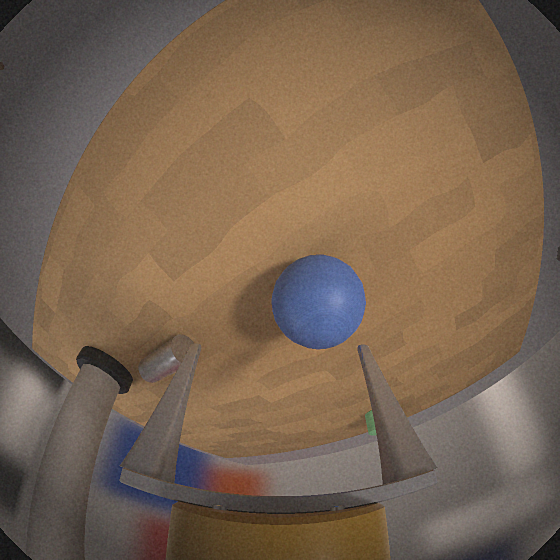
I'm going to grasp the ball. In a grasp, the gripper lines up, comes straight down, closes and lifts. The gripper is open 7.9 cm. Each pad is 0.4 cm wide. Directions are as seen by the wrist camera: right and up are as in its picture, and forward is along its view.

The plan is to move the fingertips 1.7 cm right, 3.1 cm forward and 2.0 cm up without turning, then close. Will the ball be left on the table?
No.

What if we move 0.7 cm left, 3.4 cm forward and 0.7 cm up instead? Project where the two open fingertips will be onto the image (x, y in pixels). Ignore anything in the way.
(207, 320) and (330, 322)

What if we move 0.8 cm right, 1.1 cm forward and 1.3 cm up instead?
(220, 318) and (366, 318)
